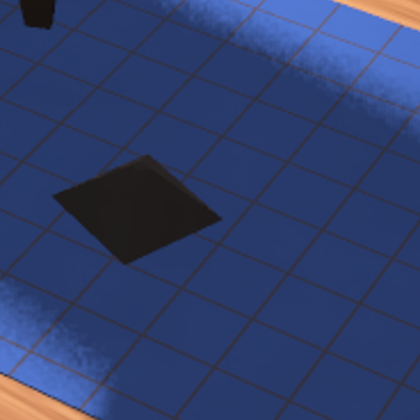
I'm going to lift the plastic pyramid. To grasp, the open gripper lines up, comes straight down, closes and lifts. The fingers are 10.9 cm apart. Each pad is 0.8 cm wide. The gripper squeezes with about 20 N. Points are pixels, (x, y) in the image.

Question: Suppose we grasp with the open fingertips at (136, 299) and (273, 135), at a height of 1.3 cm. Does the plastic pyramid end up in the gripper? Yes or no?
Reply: No
